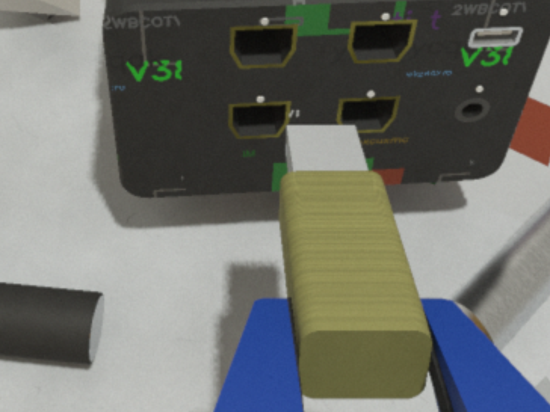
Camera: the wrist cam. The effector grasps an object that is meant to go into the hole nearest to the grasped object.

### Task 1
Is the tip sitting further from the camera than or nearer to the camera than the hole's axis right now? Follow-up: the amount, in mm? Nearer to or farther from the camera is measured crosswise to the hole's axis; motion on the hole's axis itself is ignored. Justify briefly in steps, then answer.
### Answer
Tip at [319, 147], hole at [263, 47]
Gap along the axis ≈ 32.4 mm
Pushed straight in, it lands at [296, 45]
Its miss has a component of 4.7 px further from the camera
Scale that way ≈ 2.62 px/mm
Offset = 4.7 / 2.62 = 1.8 mm
=> Further, 1.8 mm
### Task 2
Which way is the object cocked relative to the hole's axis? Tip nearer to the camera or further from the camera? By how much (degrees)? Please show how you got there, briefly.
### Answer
Tip at [319, 147]
30 mm back along its center line: [342, 261]
If it were straight, that would be at [349, 283]
The difference has a component of 18.6 px nearer to the camera
At about 2.78 px/mm, that's 18.6 / 2.78 = 6.7 mm
Its back end leans asin(6.7 / 30) = 13° that way, so its tip points further from the camera
=> Further, 13°
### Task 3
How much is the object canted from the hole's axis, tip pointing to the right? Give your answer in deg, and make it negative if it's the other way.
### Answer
+1
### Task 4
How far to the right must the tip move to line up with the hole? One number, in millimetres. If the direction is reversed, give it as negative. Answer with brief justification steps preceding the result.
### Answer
Tip at [319, 147], hole at [263, 47]
Gap along the axis ≈ 32.4 mm
Pushed straight in, it lands at [296, 45]
Its miss has a component of 32.6 px to the right
Scale that way ≈ 3.66 px/mm
Offset = 32.6 / 3.66 = 8.9 mm
=> -8.9
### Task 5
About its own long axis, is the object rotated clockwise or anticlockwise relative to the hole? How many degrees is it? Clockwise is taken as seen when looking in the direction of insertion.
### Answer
0°
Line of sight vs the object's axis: 42°
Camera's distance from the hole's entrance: 18.0 cm
